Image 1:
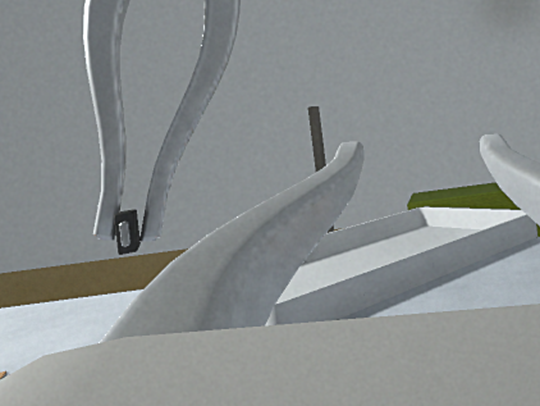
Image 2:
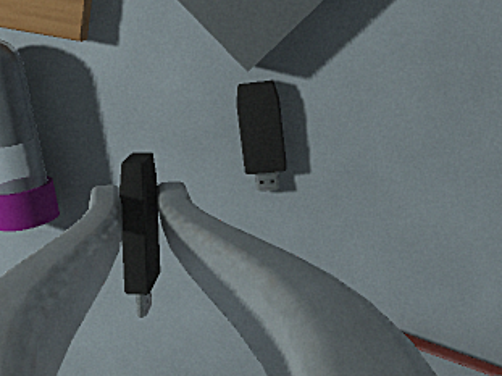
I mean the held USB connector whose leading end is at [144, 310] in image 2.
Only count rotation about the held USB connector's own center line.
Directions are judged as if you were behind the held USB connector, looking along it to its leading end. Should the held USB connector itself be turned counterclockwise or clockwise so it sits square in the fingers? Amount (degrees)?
14 degrees counterclockwise

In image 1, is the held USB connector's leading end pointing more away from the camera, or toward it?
Toward

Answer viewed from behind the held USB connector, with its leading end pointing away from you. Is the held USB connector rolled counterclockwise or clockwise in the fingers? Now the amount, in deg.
14 degrees clockwise

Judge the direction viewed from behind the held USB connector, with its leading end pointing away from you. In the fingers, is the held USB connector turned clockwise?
Yes

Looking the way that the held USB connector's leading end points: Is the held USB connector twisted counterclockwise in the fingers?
No
